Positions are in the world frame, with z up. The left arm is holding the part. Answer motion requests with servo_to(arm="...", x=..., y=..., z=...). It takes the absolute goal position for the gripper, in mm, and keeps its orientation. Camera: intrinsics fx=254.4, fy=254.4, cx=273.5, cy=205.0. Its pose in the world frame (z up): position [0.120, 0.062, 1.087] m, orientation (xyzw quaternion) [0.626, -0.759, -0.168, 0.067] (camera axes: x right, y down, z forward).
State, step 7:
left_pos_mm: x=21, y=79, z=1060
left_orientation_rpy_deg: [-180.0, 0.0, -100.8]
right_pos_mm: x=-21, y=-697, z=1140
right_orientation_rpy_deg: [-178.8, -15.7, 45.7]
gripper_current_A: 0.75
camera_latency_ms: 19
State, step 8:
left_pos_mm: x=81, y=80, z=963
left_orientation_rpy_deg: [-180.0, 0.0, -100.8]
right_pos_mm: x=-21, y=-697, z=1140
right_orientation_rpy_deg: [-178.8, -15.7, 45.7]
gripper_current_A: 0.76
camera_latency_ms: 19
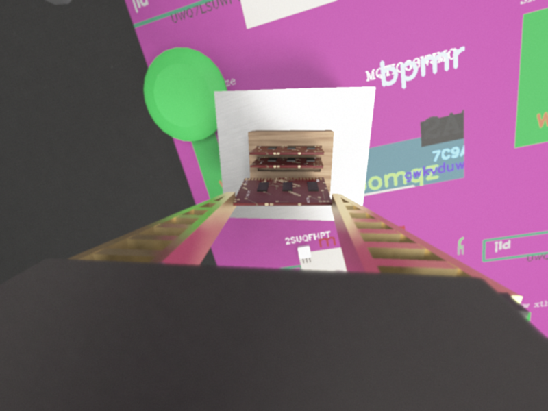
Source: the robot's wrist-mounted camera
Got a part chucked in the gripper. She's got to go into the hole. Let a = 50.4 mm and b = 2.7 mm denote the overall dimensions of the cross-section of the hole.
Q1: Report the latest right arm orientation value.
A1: [-178.8, -15.7, 45.7]
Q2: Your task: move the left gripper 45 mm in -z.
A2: servo_to(arm="left", x=81, y=80, z=918)
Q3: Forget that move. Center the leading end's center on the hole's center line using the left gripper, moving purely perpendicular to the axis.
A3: servo_to(arm="left", x=77, y=80, z=963)
